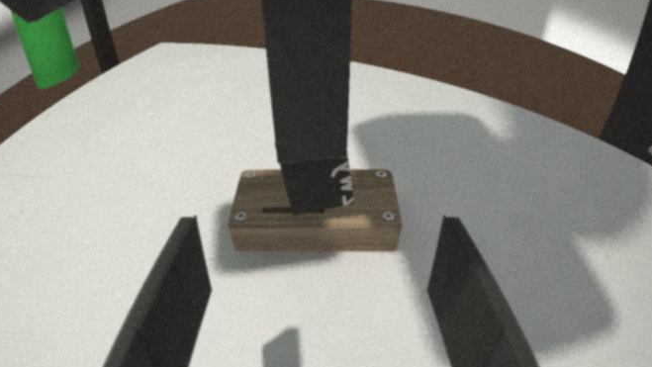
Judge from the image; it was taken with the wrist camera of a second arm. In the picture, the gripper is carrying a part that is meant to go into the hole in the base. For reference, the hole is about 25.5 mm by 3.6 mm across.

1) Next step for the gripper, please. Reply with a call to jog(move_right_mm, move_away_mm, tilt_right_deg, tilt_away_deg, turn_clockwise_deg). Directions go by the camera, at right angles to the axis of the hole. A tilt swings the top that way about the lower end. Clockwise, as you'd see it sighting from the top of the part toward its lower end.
jog(-12.0, 5.3, 8, -5, 9)
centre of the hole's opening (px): (292,209)
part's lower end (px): (323,208)
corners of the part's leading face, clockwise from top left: (292,213), (352,200), (354,203), (293,216)
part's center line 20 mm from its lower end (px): (315,165)
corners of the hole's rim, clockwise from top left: (262,207), (324,206), (324,212), (261,213)
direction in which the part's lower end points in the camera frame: [0.16, 0.69, 0.71]
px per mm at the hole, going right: 2.5
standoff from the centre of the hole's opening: 5.0 mm
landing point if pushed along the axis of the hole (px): (323,217)
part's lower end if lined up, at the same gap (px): (292,200)
